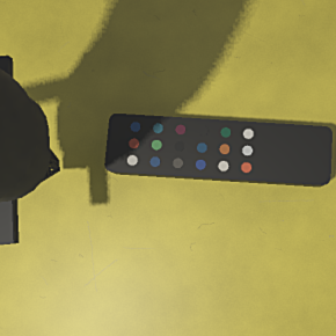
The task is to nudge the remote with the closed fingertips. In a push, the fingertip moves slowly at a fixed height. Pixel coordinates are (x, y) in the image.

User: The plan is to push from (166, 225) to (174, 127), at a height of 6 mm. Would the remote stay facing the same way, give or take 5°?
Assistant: No
